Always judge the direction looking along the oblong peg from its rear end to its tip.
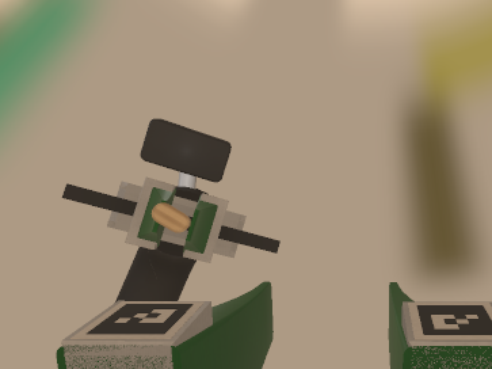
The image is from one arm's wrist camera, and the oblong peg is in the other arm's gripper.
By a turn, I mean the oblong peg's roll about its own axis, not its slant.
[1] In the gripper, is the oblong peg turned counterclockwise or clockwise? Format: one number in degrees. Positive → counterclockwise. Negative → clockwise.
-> 16.6
